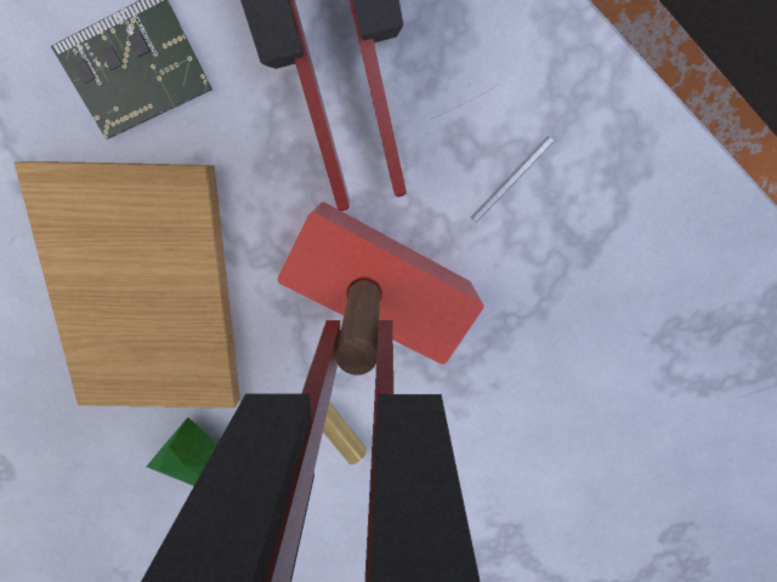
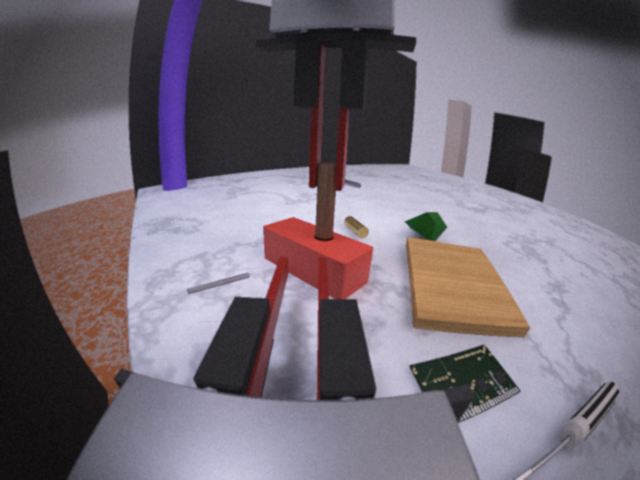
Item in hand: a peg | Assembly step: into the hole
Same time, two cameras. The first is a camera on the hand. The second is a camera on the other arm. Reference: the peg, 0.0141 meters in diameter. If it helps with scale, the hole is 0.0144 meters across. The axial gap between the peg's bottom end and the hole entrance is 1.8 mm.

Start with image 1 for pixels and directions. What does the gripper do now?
It's lined up and straight, so slide it straight in.
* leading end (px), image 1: (364, 295)
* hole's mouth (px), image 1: (364, 293)
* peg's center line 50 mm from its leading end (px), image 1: (357, 350)
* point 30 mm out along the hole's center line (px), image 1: (360, 320)
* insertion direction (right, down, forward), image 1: [0.00, -0.34, 0.94]
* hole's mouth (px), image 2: (323, 237)
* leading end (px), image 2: (324, 234)
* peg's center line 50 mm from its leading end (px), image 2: (327, 170)
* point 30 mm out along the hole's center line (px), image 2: (325, 199)
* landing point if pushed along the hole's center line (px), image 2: (323, 237)
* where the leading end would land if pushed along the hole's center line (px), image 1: (364, 293)
